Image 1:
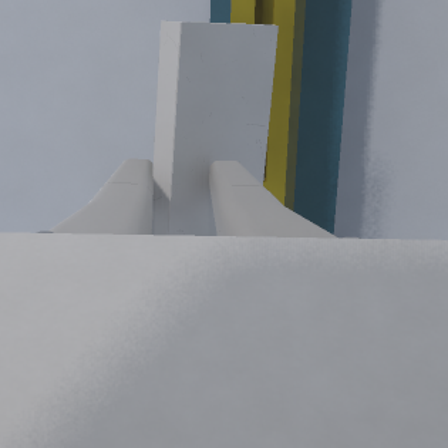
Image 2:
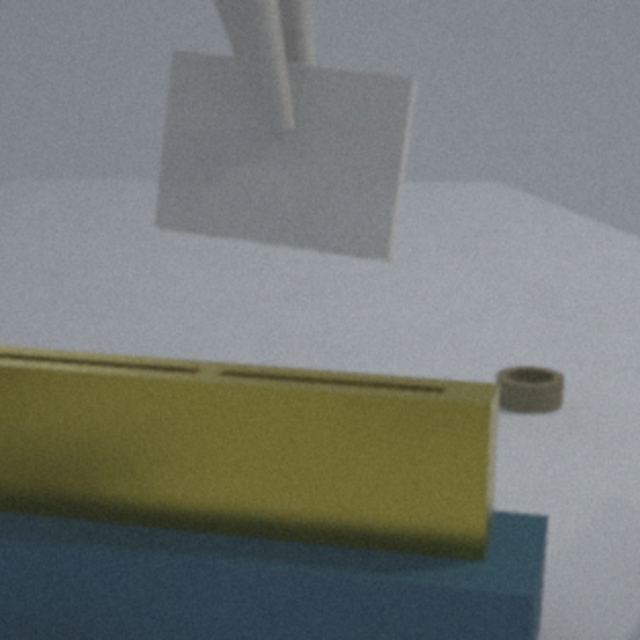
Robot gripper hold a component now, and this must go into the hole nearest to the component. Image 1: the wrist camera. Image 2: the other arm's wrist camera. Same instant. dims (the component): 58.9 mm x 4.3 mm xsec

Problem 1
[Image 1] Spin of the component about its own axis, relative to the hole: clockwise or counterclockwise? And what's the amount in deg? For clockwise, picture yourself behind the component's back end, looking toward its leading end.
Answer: 2 degrees clockwise
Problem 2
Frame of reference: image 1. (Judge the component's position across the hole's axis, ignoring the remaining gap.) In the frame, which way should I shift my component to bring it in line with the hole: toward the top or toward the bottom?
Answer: top
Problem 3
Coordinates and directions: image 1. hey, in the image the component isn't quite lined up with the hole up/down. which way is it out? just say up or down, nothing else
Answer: down
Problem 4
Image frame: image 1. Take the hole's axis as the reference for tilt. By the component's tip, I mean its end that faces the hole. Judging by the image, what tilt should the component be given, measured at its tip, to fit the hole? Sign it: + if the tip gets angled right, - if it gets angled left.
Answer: -18°
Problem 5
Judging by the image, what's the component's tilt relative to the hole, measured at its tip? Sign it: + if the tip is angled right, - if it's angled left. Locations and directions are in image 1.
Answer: 18°
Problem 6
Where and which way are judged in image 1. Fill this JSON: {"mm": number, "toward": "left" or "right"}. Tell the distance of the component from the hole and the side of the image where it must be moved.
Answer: {"mm": 4.3, "toward": "left"}
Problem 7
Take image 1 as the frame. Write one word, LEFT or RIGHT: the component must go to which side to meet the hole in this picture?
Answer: LEFT
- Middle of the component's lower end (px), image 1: x=257, y=153
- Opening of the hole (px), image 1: x=260, y=79
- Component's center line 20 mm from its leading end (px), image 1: x=216, y=167
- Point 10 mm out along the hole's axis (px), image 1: x=256, y=85
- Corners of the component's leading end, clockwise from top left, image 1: x=261, y=24, x=278, y=25, x=254, y=273, x=239, y=269
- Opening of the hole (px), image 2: x=330, y=381
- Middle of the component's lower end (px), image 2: x=272, y=244
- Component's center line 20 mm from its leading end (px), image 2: x=282, y=158
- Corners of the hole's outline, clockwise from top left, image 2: x=217, y=375, x=225, y=370, x=445, y=387, x=442, y=393
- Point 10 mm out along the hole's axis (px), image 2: x=329, y=343
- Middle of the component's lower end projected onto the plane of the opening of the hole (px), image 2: x=280, y=382
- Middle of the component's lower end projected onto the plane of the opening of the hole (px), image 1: x=274, y=122
